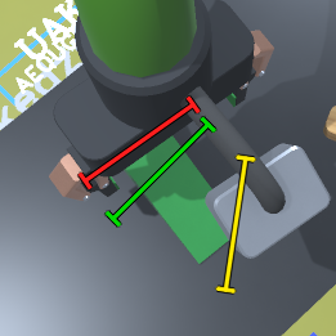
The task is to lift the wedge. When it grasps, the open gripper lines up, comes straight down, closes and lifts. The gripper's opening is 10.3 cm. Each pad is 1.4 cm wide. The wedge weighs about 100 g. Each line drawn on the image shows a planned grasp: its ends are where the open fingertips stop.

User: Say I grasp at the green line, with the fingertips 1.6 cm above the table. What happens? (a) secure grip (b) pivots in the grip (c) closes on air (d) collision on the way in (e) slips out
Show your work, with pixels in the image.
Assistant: Open fingertips: (113, 218) and (208, 124)
Way in: clear.
The fingers overlap it by 2.4 cm from their tips.
Width at the pads: 4.3 cm
Once gripped, the pads press on it about 5° from head-on.
Weight: about 100 g
Center of mass: (165, 176), 0.6 cm horizontally from the middle of where it's gripped
The pads can hold that.
Answer: a
